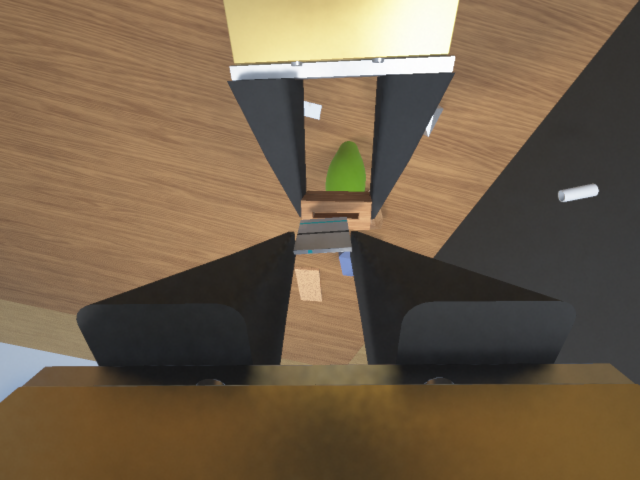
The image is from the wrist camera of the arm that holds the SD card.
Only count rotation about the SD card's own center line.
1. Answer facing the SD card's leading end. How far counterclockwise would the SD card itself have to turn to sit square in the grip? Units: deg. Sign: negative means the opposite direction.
4.0
